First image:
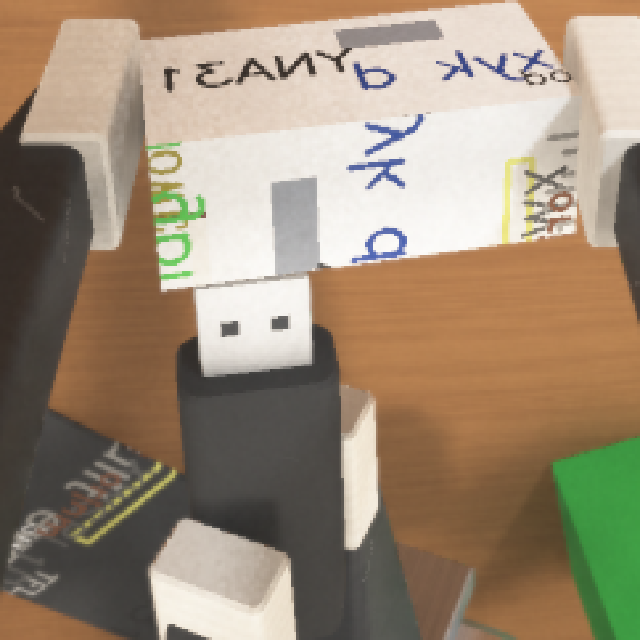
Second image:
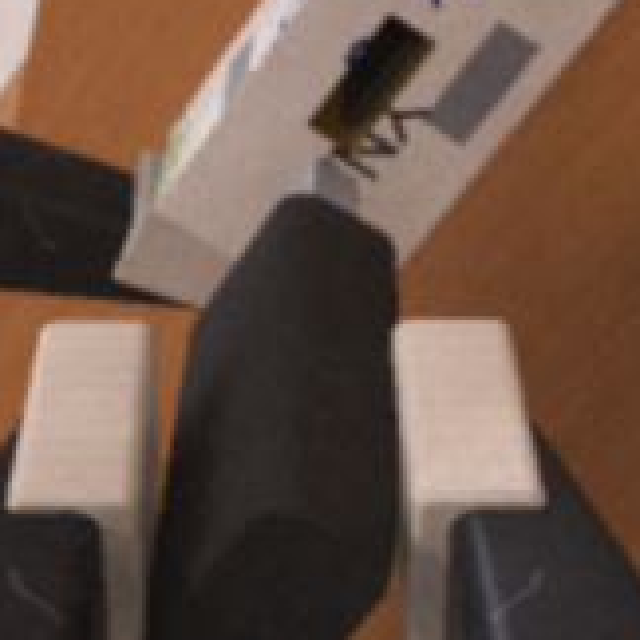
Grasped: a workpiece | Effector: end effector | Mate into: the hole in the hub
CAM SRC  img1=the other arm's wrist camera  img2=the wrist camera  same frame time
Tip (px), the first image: (250, 268)
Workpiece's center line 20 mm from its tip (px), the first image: (260, 415)
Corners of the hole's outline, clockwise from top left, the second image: (389, 11), (439, 42), (352, 155), (304, 125)
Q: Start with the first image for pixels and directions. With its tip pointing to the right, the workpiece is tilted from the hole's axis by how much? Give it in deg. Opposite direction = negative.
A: 0.0
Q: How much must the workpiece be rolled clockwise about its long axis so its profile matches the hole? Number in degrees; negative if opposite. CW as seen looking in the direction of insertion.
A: 2.3
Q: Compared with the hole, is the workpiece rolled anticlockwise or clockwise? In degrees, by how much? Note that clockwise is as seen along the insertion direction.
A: 2.3 degrees anticlockwise
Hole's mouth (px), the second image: (370, 84)
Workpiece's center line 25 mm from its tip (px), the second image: (284, 386)
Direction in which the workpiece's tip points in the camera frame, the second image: [0.06, -0.48, 0.87]
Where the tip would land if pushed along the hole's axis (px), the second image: (300, 187)
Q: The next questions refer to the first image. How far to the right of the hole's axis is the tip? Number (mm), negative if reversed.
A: -11
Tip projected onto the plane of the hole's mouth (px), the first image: (247, 221)
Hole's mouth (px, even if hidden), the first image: (356, 210)
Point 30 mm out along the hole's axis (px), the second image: (368, 262)
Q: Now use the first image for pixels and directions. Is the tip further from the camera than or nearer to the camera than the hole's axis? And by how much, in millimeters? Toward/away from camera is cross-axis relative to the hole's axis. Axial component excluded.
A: 1 mm nearer
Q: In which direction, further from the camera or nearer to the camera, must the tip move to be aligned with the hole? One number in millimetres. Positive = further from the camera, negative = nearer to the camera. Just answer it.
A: 1
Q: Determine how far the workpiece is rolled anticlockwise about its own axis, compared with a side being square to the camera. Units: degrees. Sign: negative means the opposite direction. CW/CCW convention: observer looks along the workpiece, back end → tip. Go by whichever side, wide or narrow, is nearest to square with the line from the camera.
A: -1.9
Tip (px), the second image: (297, 220)
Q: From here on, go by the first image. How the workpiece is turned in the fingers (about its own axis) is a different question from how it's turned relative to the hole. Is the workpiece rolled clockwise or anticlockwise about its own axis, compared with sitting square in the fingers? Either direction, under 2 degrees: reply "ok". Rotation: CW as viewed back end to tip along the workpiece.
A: Clockwise
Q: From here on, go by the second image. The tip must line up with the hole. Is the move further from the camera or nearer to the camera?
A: Nearer
